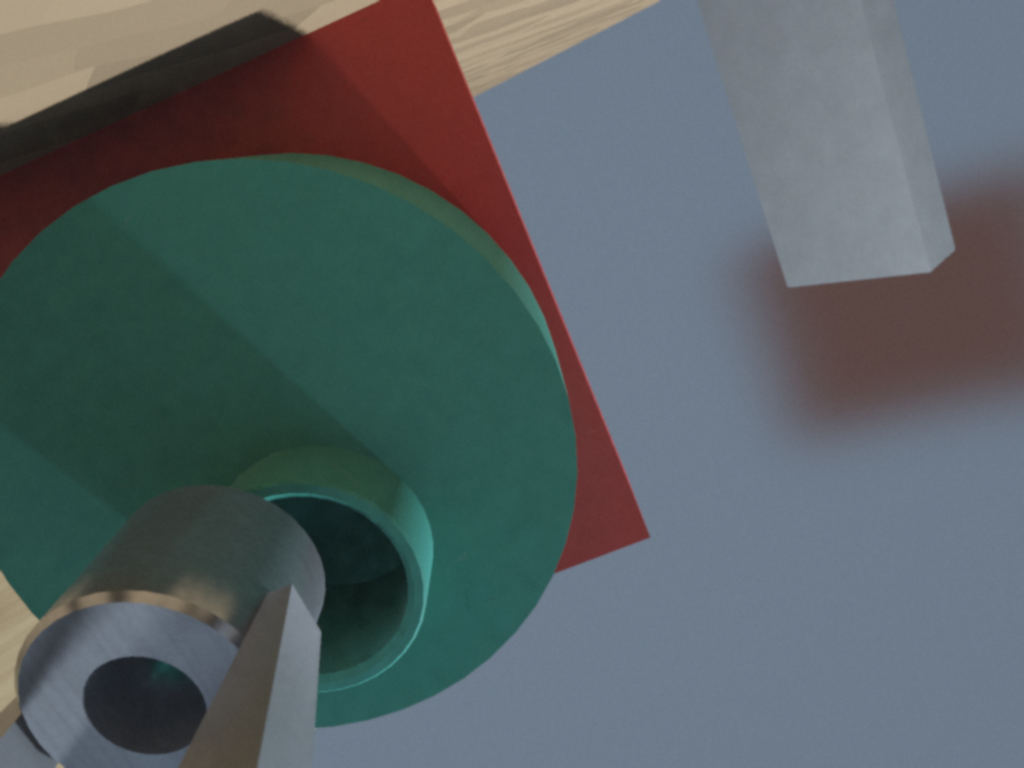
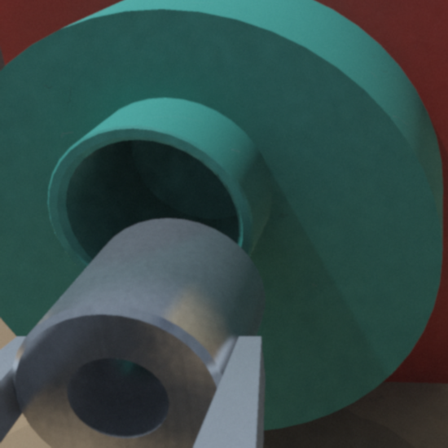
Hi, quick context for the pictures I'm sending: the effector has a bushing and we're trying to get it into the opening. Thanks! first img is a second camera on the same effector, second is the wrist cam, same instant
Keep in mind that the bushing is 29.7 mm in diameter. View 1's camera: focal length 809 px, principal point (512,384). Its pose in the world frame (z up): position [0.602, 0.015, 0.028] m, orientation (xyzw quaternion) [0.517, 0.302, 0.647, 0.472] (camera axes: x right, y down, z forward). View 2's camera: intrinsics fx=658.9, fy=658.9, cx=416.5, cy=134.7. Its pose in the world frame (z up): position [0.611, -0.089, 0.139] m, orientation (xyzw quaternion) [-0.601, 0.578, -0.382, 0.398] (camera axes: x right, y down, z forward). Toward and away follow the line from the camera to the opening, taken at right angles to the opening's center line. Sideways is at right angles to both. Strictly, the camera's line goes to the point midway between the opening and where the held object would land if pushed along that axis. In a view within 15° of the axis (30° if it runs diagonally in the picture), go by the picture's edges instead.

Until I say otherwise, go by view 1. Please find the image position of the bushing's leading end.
(219,578)
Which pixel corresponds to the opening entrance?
(305,592)
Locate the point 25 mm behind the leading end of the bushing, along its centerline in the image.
(144,706)
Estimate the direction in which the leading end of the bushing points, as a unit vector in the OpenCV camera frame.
[0.00, -0.35, 0.94]
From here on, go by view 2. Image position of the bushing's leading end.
(179,294)
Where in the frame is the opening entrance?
(150,222)
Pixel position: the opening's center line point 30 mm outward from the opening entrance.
(59,334)
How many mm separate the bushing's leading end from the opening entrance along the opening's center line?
7.2 mm
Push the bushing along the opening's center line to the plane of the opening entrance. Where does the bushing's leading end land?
(194,270)
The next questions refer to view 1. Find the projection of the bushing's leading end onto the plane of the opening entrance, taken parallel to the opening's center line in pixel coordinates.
(235,553)
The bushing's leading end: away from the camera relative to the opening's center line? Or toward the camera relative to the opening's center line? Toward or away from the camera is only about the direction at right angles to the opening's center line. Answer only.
Toward
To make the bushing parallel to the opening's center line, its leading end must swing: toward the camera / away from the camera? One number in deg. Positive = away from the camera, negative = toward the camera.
3
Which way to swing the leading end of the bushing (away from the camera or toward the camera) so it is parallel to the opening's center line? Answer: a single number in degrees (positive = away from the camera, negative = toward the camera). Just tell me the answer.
3
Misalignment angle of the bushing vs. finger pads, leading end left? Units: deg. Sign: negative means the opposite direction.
0
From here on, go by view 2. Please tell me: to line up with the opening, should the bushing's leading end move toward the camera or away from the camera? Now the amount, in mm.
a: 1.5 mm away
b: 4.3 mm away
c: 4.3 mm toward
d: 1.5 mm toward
c
